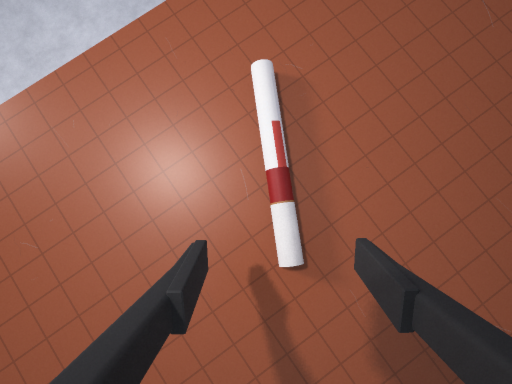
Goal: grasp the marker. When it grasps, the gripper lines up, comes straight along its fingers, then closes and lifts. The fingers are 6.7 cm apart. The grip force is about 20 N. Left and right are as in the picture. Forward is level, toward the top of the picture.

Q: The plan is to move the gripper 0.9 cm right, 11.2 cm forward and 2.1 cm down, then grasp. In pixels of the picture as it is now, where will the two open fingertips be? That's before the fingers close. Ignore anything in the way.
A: [234, 56] and [348, 54]

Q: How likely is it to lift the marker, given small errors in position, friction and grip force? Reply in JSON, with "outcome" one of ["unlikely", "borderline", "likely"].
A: {"outcome": "unlikely"}

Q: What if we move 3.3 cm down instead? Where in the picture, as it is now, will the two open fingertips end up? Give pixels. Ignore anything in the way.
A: [218, 249] and [334, 248]

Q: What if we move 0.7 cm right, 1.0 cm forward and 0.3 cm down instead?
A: [223, 232] and [365, 231]

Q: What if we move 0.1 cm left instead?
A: [204, 255] and [351, 253]
